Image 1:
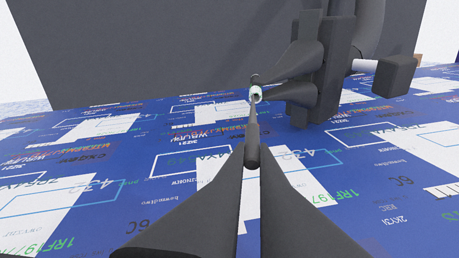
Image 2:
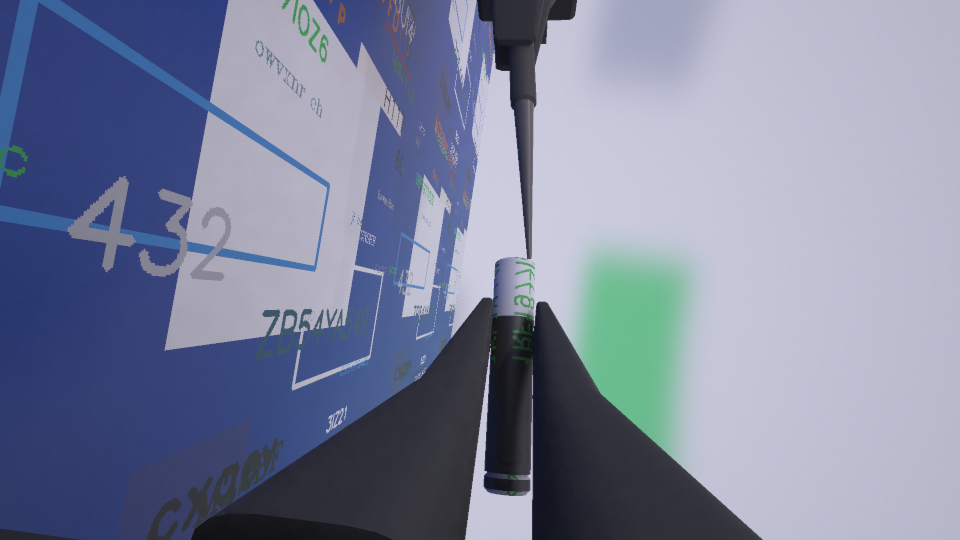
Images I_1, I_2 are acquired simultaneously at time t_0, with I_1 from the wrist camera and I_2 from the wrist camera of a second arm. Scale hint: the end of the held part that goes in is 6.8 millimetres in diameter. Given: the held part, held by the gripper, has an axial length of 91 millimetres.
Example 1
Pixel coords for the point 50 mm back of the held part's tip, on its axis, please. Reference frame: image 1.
(252, 124)
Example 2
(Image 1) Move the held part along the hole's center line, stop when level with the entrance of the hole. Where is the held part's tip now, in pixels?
(253, 93)
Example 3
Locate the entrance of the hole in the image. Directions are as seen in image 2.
(515, 263)
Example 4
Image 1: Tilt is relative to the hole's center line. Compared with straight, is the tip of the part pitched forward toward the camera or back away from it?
The tip is pitched forward toward the camera.
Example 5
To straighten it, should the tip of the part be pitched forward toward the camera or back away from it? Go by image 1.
The tip should be pitched back away from the camera.
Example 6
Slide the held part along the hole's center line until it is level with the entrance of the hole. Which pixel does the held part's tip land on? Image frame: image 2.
(529, 266)
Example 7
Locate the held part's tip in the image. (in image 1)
(253, 94)
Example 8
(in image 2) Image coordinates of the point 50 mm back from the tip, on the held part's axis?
(524, 117)
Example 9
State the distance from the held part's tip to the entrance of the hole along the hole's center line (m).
0.0026 m
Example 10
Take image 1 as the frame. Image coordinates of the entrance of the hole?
(255, 97)
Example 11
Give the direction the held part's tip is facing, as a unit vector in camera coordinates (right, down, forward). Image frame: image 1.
[0.12, -0.54, 0.83]
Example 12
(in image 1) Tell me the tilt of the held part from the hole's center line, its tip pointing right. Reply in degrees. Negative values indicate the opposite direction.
0
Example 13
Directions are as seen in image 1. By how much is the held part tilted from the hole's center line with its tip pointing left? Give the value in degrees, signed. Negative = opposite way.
0
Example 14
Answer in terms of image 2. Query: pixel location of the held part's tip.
(529, 258)
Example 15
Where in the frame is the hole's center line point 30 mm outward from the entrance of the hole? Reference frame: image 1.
(255, 111)
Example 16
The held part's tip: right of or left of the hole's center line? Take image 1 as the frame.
left
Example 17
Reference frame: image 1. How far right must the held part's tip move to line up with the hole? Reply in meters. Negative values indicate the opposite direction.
+0.0020
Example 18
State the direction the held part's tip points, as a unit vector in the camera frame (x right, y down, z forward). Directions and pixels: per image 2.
[-0.01, 0.95, -0.33]
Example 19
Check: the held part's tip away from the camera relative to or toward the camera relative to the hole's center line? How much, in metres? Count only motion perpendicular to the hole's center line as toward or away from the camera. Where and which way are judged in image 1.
toward, 0.0041 m
